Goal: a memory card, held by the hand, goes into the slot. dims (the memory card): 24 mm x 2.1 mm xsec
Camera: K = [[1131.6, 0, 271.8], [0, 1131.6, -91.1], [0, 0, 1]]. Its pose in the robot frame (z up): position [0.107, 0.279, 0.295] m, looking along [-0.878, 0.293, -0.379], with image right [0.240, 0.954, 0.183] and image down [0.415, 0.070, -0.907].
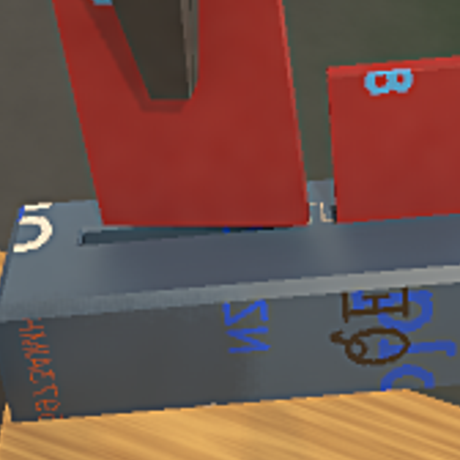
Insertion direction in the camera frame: [0.08, 0.91, 0.41]

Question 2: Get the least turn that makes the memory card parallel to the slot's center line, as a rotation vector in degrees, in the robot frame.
[-2, 1, 0]

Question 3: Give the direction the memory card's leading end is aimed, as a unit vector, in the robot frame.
[0.05, 0.30, -0.95]
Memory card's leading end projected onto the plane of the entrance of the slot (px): (206, 225)
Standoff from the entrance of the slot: 0.6 mm

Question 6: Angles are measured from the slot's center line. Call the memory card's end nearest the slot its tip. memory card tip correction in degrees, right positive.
-2

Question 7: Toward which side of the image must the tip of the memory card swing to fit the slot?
Left

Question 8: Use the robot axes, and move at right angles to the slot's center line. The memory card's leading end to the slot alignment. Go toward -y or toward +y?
-y
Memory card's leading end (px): (205, 220)

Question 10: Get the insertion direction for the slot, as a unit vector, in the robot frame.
[0.04, 0.26, -0.97]
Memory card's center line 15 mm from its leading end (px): (186, 111)

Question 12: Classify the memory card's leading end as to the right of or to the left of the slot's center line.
Right

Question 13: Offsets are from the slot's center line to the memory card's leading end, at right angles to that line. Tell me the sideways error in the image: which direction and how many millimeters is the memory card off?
Right, 2.2 mm

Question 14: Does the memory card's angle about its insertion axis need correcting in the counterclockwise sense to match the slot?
Yes.

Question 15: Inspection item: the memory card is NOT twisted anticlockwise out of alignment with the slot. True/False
True
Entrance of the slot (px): (187, 227)
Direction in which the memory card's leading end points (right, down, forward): [0.12, 0.91, 0.41]
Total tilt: 2°
